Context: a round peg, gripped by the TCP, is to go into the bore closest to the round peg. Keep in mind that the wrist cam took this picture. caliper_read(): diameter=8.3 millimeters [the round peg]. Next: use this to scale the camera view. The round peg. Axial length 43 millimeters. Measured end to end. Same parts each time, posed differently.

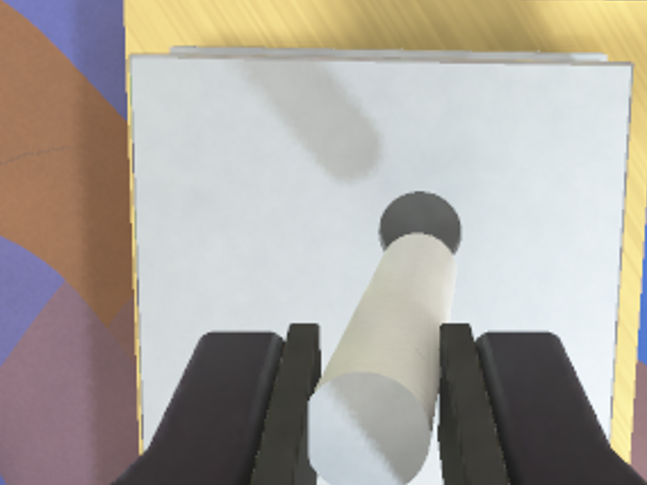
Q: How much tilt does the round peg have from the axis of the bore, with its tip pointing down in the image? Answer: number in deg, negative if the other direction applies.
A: 2
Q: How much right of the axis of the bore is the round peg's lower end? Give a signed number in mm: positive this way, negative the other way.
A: 0.1
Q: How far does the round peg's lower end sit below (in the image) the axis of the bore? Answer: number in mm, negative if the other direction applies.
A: 0.8
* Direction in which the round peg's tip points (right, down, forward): [0.12, -0.13, 0.98]

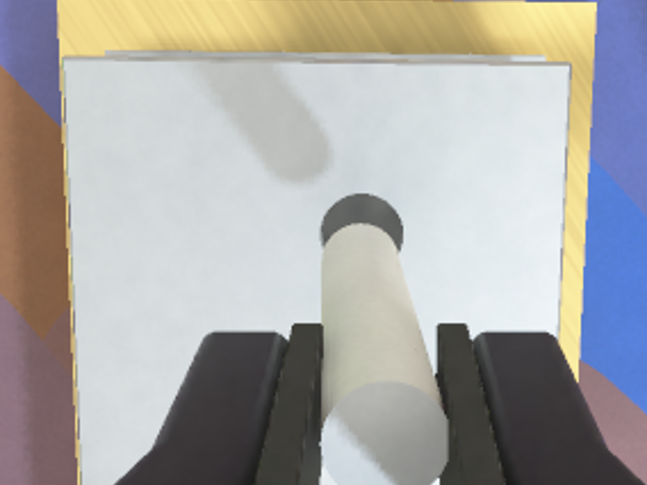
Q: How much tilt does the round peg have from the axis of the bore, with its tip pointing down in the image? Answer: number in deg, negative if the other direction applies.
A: 0
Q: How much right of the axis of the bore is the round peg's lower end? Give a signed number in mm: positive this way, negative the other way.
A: 0.1
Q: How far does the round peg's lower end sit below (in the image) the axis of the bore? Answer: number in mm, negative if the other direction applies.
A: -0.2
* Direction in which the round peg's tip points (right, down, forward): [-0.06, -0.17, 0.98]

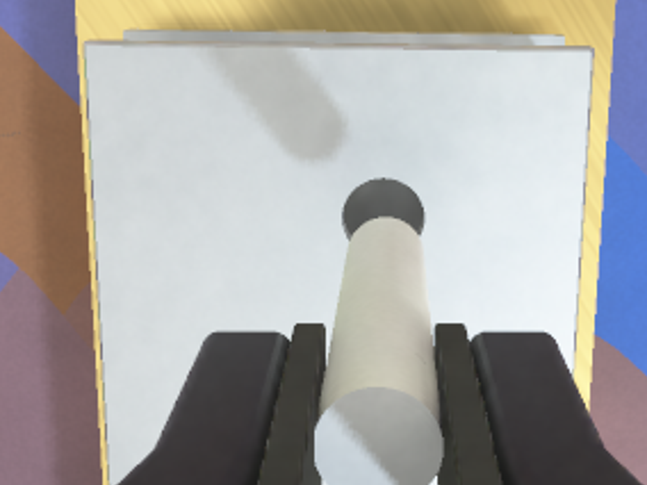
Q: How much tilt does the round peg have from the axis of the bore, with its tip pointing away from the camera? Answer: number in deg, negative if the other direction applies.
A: 1
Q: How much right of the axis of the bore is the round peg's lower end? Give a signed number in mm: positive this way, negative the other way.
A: 0.2
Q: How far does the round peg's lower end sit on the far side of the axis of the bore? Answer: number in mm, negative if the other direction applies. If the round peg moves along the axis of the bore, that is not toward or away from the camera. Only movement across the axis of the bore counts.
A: 0.0
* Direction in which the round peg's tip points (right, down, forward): [0.02, -0.19, 0.98]

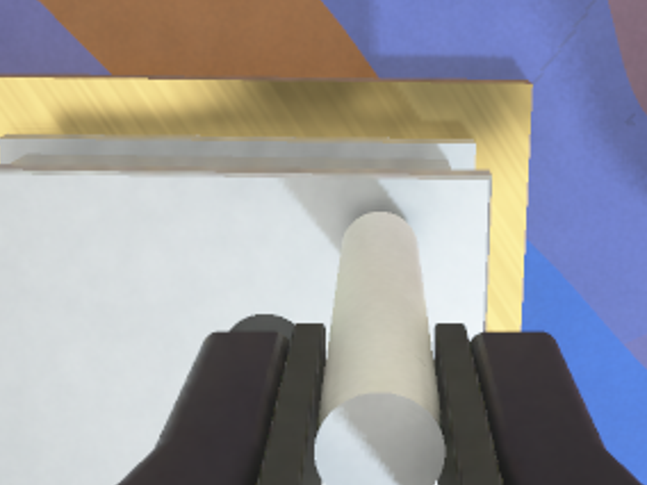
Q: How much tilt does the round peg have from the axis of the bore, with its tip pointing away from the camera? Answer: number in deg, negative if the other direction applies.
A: 0
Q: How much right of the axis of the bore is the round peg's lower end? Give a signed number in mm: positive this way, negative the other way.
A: 10.4
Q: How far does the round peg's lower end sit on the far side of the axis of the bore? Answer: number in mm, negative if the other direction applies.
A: -15.2
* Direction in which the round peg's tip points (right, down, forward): [0.00, -0.22, 0.98]

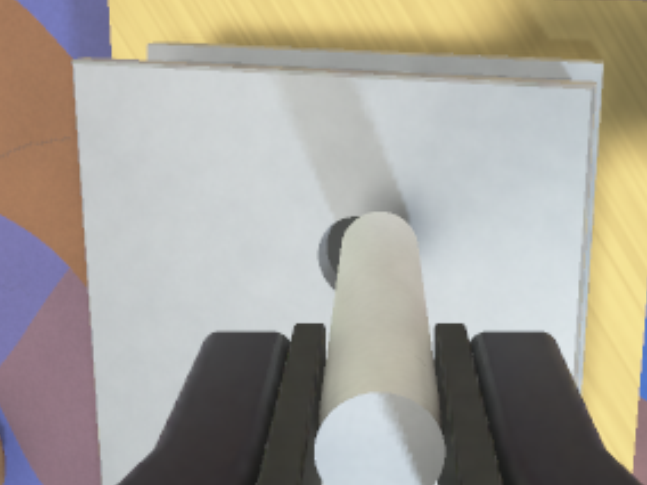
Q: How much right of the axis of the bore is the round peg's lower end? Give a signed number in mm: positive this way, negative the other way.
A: 3.4
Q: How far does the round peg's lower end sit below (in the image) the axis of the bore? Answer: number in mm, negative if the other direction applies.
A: -2.9
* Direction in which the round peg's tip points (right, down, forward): [0.00, -0.22, 0.98]

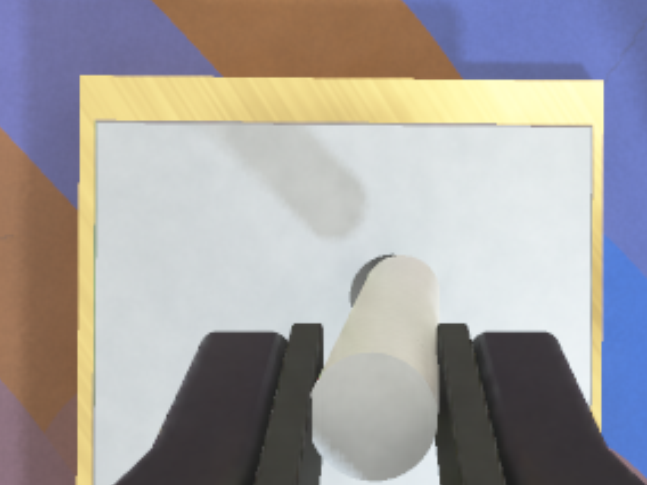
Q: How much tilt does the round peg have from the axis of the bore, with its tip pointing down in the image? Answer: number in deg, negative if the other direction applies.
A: -3
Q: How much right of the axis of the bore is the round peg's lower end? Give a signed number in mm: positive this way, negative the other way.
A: 0.3
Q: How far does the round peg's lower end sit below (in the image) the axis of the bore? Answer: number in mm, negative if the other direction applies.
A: -2.0
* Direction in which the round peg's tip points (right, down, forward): [0.07, -0.05, 1.00]

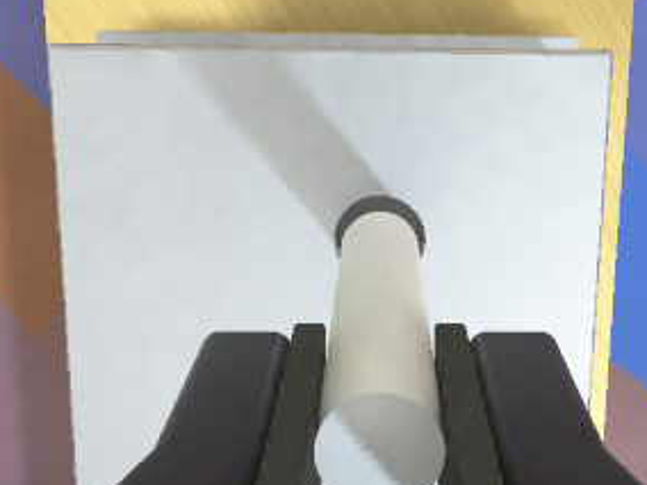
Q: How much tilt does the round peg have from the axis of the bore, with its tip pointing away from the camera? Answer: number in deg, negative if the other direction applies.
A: 0
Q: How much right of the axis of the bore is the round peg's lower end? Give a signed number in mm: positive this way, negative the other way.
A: 0.0
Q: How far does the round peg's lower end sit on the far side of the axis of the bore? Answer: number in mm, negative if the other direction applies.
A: 0.0
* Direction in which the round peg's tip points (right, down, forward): [0.00, -0.22, 0.98]

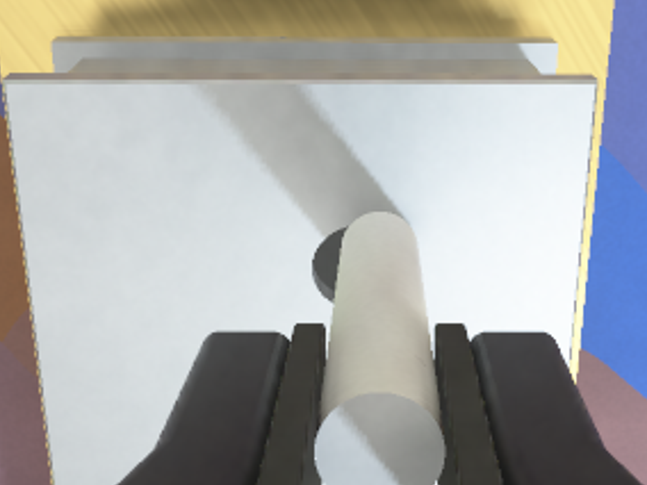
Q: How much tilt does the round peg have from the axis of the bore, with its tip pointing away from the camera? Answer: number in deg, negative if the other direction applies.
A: 8
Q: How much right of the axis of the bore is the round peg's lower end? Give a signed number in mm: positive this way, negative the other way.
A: 2.5
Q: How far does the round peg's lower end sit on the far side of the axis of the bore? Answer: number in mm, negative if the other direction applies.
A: -2.4
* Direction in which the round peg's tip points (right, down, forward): [0.00, -0.22, 0.98]
